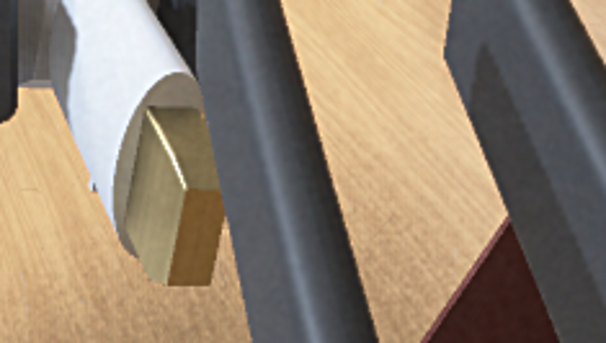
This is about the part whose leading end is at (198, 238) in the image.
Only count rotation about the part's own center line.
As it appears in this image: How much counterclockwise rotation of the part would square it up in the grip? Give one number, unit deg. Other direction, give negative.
8
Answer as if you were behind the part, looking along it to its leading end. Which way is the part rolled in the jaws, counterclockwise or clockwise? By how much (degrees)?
8 degrees counterclockwise
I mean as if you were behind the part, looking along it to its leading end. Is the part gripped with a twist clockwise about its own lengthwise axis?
No
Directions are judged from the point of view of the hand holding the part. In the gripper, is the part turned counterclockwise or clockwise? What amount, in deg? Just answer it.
8 degrees counterclockwise
